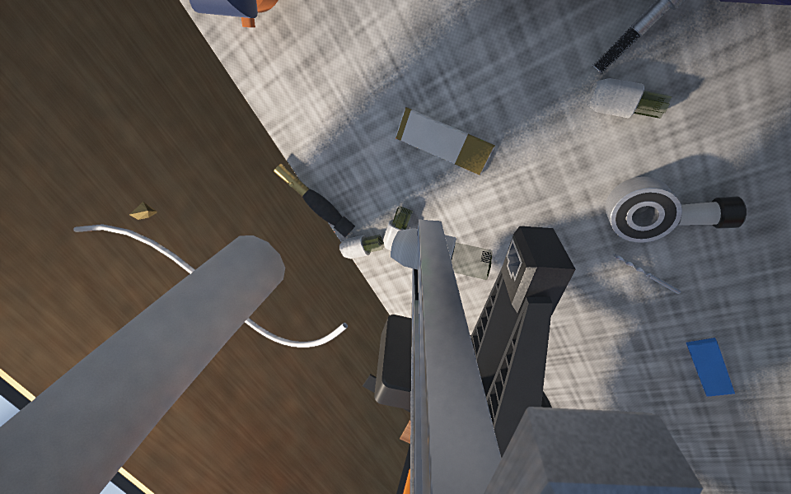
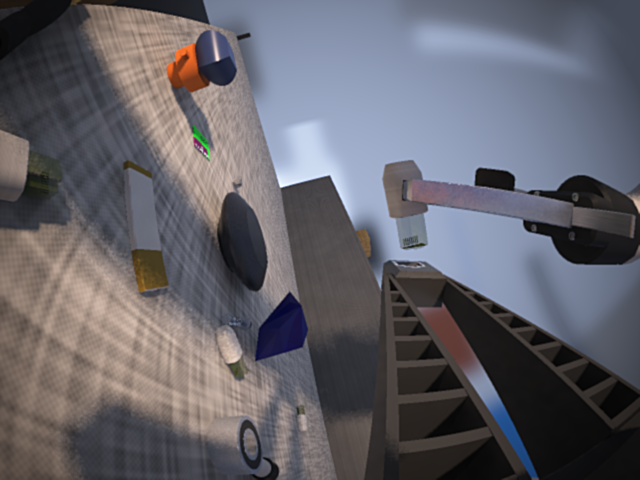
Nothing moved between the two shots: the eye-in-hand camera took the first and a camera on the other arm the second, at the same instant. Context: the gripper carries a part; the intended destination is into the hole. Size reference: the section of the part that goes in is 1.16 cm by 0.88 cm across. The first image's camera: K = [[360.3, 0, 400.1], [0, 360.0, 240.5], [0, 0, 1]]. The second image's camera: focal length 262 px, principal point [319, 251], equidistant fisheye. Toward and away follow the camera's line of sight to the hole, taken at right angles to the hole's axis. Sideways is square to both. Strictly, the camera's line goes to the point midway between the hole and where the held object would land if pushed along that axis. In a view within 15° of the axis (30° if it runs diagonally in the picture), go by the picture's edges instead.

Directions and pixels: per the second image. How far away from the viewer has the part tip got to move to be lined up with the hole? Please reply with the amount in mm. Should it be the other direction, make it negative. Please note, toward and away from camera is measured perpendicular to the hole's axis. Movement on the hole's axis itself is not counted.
+2.5
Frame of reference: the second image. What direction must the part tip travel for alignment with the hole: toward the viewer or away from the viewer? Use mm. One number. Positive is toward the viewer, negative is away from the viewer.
-2.5
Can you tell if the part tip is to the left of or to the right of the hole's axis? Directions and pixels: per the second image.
Right
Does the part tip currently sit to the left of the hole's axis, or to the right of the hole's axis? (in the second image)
Right
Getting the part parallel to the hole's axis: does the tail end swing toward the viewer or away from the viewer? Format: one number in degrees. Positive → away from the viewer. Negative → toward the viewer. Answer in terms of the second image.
+6
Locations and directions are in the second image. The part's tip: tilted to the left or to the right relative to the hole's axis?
Right
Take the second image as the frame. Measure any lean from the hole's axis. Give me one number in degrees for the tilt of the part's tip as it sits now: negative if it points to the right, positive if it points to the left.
-14°
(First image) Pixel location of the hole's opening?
[513, 259]
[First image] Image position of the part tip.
[490, 264]
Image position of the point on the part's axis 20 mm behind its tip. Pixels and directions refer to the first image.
[439, 253]
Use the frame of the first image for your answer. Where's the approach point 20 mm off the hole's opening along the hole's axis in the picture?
[463, 255]
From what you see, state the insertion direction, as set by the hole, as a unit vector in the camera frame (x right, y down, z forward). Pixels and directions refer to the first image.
[1.00, 0.07, 0.04]
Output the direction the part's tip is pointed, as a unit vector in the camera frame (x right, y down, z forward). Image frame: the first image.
[0.96, 0.21, -0.17]
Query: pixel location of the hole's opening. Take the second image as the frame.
[408, 263]
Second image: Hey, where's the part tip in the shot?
[414, 246]
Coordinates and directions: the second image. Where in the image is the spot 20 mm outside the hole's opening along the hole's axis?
[412, 221]
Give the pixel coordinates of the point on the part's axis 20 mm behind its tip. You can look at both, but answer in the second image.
[407, 203]
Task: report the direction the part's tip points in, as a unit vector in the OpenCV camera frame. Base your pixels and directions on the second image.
[0.22, 0.96, 0.20]
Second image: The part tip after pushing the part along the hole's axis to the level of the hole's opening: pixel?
[412, 265]
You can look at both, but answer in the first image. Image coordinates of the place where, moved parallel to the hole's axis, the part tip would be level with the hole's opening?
[512, 266]
